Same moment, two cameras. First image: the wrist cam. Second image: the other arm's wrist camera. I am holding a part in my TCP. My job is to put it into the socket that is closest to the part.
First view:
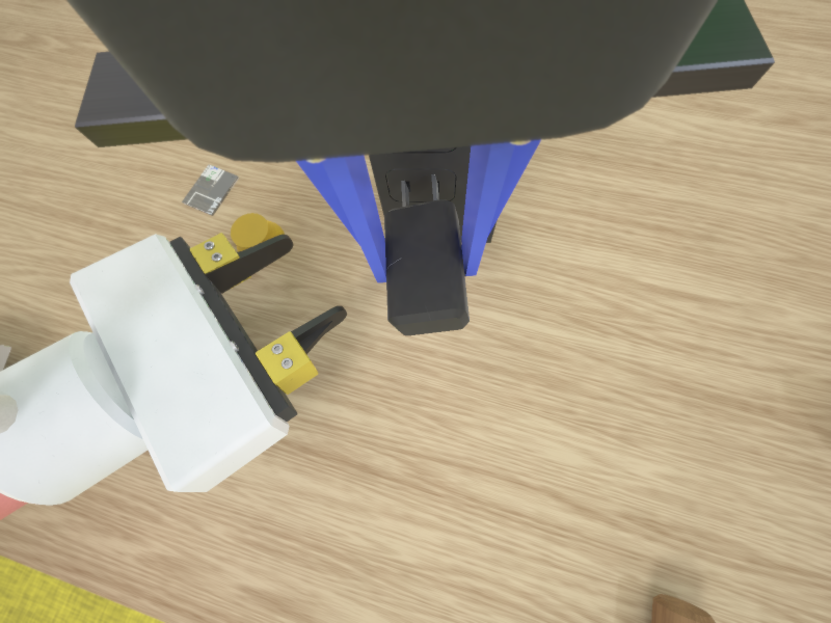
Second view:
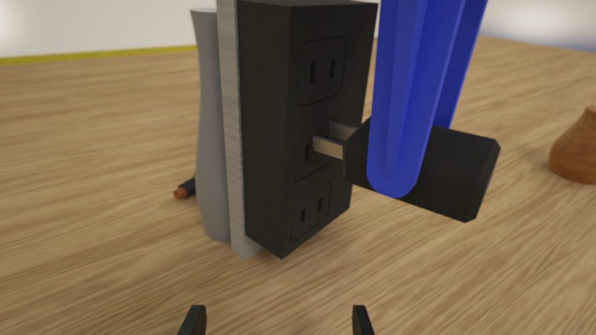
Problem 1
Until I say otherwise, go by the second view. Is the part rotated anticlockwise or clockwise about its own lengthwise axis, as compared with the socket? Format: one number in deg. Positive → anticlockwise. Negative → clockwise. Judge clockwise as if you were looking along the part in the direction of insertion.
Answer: +11
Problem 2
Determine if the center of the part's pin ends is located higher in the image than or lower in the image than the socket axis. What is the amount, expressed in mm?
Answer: Higher, 5.8 mm
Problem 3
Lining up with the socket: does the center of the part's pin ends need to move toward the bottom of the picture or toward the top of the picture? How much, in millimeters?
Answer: Down, 5.8 mm
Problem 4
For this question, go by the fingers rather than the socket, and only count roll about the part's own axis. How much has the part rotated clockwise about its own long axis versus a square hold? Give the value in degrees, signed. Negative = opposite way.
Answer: -11
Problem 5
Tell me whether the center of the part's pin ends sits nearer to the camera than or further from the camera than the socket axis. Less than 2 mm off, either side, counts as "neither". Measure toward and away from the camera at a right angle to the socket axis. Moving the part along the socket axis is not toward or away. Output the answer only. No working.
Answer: Nearer
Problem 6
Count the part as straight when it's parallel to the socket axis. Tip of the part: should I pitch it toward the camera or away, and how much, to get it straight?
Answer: Away, 5°
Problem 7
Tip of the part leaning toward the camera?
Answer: Yes
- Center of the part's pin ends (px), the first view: (419, 181)
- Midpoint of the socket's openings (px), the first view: (421, 186)
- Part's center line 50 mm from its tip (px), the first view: (427, 292)
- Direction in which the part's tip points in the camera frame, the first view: [-0.06, -0.94, 0.33]
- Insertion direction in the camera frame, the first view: [0.05, -0.95, 0.30]
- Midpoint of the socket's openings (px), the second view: (316, 148)
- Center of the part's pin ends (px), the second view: (321, 135)
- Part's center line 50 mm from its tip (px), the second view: (445, 170)
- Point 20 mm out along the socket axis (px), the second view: (356, 164)
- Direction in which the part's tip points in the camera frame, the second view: [-0.82, -0.29, 0.49]
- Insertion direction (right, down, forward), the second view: [-0.75, -0.35, 0.56]
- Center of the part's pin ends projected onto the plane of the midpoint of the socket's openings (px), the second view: (317, 133)
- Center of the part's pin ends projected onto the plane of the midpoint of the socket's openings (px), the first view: (419, 176)
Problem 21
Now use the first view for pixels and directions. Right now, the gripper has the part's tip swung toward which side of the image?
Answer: Left
